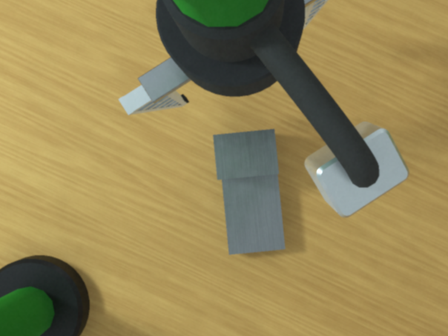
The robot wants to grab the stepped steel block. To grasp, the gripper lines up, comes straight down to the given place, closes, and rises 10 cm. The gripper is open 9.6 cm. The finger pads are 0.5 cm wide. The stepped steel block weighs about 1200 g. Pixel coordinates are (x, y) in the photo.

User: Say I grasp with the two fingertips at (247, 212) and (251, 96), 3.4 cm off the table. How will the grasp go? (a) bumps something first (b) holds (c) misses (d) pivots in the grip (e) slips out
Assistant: b
